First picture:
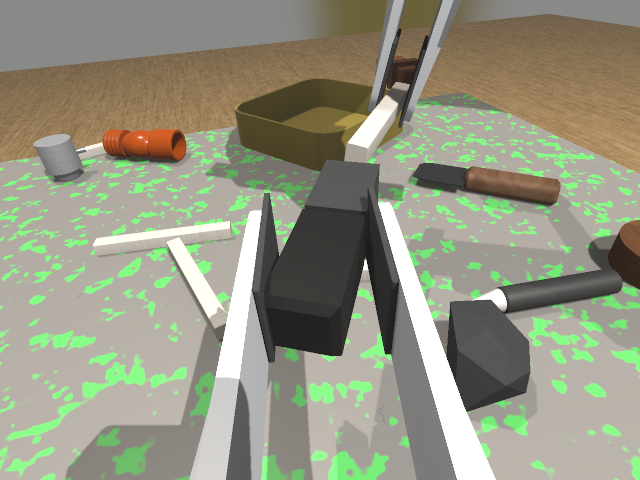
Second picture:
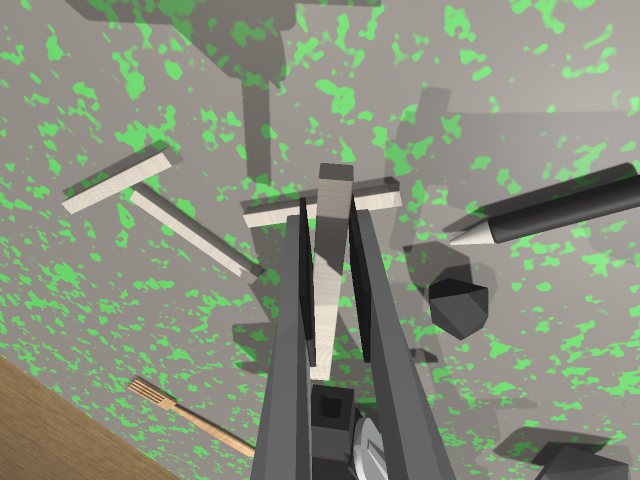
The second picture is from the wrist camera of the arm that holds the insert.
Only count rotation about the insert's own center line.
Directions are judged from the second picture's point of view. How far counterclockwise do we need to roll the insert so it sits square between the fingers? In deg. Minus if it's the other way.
+5
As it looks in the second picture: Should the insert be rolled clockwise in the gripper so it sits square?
No
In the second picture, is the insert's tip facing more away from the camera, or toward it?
Away
